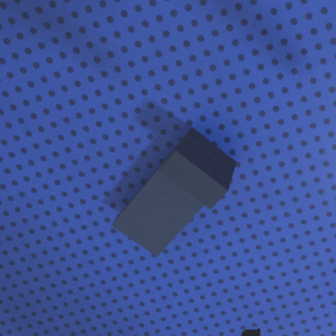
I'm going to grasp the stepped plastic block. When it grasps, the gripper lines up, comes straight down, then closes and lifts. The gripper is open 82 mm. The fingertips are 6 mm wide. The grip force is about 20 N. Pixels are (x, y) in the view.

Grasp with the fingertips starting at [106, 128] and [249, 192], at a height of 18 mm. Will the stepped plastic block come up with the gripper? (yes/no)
yes
